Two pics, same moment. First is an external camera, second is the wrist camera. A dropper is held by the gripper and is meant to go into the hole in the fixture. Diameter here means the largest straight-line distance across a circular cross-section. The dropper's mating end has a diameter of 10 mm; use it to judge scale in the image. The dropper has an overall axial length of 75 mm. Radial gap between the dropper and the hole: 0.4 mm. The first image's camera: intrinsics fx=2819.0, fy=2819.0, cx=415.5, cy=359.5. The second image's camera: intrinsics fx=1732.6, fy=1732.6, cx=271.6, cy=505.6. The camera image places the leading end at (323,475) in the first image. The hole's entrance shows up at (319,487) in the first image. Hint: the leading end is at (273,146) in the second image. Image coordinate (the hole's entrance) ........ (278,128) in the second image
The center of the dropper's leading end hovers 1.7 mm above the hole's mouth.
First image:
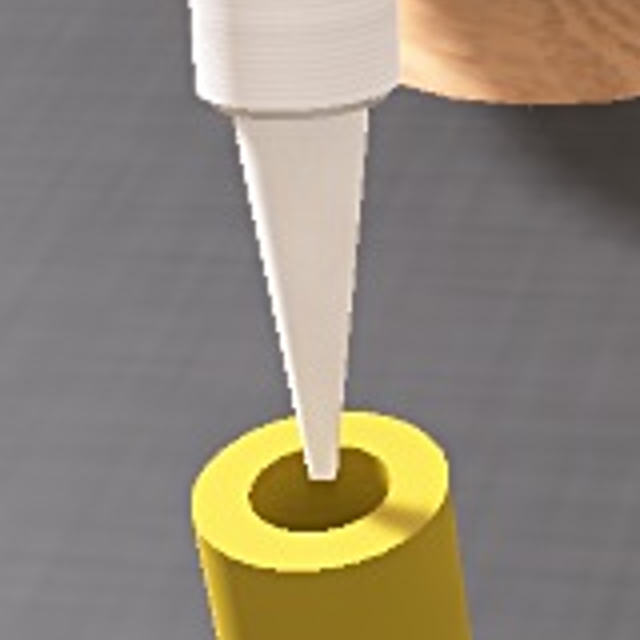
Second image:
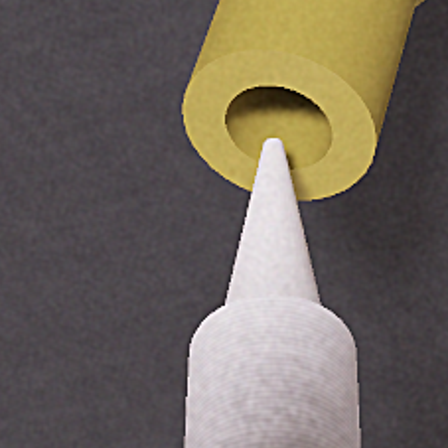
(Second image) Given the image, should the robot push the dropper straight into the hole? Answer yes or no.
No. Tilt the dropper's rear end 11° left and 10° away from the camera, pivoting on its leading end. Shift the dropper 0.9 mm toward the camera. Then guide it straight in.
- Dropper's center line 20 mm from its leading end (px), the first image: (307,220)
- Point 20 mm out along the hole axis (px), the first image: (281,265)
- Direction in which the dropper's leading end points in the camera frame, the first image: [0.04, 0.94, 0.35]
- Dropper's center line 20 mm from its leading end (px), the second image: (273,280)
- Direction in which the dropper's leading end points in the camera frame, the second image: [0.00, -0.75, 0.67]
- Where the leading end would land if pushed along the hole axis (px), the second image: (277,134)
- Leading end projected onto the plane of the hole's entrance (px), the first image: (326,493)
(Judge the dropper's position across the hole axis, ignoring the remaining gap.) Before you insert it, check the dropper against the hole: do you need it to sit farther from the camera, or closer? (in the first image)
Farther
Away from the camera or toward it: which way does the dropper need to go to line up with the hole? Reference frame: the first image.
away
